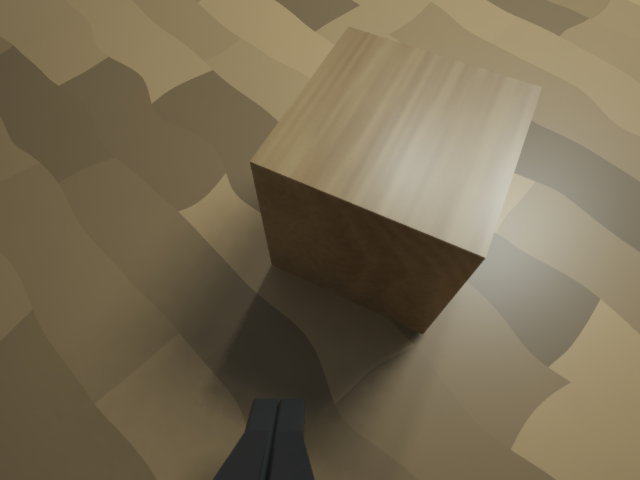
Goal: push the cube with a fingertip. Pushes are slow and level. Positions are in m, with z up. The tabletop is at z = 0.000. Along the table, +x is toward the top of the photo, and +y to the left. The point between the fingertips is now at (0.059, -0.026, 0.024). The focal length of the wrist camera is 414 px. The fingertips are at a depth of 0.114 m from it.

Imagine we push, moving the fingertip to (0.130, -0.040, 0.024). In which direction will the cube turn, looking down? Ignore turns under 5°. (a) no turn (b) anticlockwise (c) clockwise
c
